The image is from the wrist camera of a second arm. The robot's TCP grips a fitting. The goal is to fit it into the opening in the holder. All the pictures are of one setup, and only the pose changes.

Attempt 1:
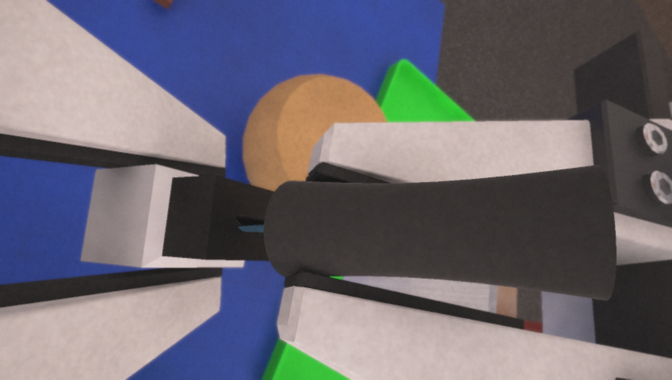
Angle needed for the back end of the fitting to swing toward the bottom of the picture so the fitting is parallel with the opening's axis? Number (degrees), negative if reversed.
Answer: 1

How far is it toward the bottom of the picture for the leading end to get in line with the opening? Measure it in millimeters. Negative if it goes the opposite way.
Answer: -0.7

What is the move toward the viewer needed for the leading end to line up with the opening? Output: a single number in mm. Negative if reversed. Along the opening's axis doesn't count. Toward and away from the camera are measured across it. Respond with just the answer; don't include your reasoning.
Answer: -1.6

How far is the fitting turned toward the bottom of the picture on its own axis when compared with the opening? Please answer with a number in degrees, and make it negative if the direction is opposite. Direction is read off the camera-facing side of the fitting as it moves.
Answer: 8

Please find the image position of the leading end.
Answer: (250, 228)

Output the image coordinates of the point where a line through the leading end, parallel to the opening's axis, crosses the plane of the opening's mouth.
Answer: (245, 227)

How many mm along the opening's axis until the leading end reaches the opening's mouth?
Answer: 0.8 mm

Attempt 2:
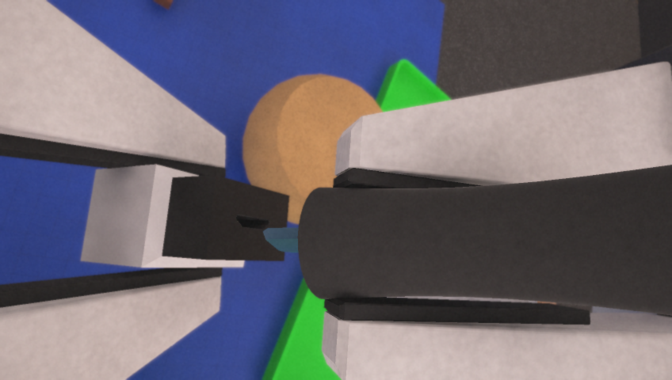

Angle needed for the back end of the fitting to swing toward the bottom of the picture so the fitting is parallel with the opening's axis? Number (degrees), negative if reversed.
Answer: 3

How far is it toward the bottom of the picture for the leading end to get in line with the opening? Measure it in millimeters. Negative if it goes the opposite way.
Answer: -2.4

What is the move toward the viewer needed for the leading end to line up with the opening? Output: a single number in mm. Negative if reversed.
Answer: -4.8

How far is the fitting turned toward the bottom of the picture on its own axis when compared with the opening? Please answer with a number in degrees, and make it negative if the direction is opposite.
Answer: -21

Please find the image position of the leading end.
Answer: (273, 242)

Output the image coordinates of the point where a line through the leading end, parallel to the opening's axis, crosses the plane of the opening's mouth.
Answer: (227, 240)

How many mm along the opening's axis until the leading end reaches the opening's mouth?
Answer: 7.1 mm

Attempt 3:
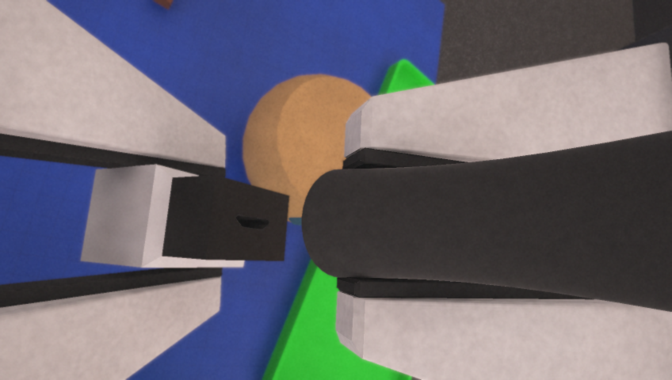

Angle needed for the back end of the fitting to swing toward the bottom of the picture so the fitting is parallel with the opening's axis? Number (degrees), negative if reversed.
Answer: 1

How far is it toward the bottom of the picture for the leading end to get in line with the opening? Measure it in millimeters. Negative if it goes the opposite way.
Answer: 0.1

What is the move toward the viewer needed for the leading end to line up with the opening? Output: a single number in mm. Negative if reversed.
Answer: -1.4

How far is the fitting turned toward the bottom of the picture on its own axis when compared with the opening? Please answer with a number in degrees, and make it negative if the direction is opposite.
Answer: 1

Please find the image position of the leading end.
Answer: (303, 222)

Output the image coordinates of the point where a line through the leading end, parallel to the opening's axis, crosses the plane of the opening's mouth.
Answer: (246, 221)

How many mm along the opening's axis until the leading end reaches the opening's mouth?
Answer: 9.0 mm

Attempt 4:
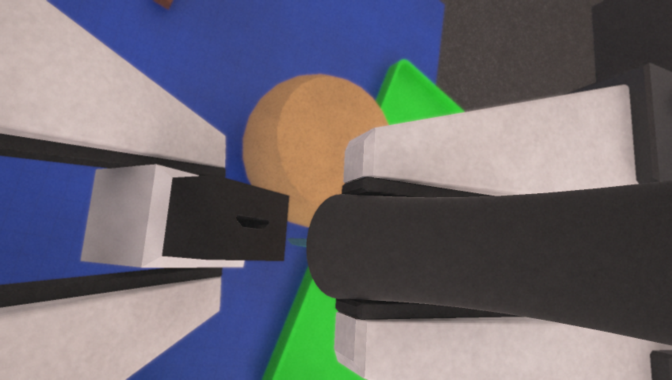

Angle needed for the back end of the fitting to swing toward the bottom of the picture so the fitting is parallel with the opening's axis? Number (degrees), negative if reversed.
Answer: 0

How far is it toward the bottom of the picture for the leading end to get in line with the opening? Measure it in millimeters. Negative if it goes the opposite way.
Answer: -2.5

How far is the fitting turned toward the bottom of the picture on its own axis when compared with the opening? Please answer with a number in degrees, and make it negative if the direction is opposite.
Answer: -3

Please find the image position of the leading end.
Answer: (300, 243)

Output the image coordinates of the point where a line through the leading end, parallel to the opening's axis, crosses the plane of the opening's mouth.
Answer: (252, 241)

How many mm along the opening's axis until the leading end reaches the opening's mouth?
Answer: 7.8 mm

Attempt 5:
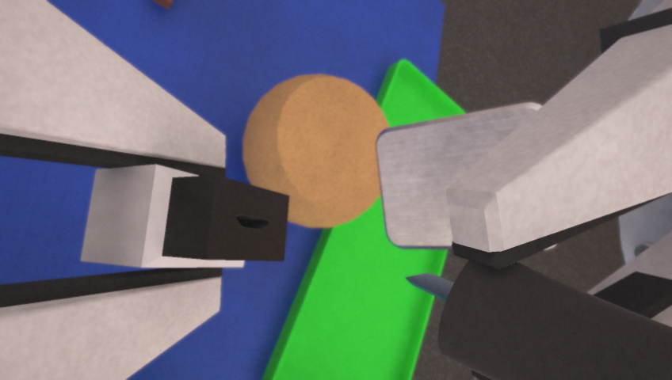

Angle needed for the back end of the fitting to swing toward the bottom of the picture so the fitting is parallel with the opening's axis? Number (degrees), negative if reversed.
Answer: -18

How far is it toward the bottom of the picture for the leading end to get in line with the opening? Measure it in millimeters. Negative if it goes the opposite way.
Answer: -5.7

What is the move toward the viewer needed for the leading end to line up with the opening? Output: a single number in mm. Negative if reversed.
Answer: 3.6

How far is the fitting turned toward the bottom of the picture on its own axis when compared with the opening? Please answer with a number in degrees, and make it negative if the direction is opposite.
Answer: 8

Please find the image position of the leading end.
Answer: (415, 277)

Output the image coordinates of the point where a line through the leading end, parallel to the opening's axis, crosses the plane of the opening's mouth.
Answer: (266, 265)

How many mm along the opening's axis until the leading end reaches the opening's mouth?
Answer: 21.7 mm

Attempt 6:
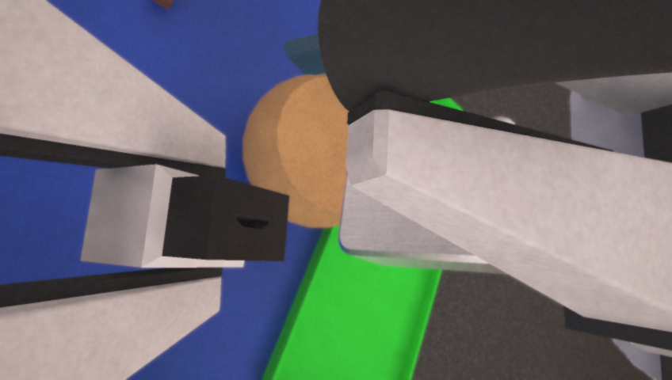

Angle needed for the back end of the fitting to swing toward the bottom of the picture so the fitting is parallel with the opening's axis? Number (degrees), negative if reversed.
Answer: -1

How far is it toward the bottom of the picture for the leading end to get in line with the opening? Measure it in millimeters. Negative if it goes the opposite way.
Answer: 18.4

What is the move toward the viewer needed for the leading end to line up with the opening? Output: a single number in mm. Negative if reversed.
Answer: -5.2

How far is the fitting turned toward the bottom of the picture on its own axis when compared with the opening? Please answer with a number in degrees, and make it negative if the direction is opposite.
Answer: -7

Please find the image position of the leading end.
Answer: (296, 63)

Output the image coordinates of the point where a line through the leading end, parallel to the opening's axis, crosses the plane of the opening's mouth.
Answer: (209, 81)

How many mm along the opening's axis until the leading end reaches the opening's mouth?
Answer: 12.6 mm
